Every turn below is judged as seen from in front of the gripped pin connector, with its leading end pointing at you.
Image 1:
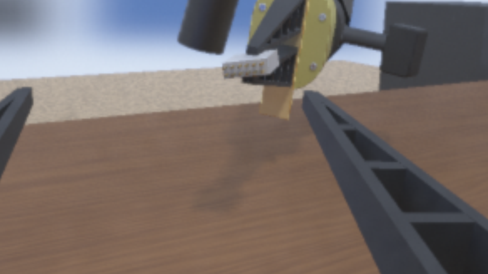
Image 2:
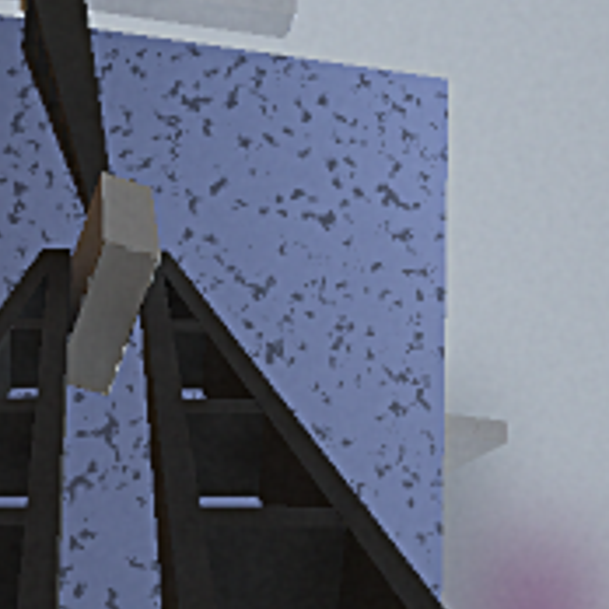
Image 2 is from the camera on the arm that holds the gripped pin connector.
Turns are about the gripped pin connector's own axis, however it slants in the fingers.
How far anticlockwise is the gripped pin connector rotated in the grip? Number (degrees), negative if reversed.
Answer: +17
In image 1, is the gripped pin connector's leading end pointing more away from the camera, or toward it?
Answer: toward
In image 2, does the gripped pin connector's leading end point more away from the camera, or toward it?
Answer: away
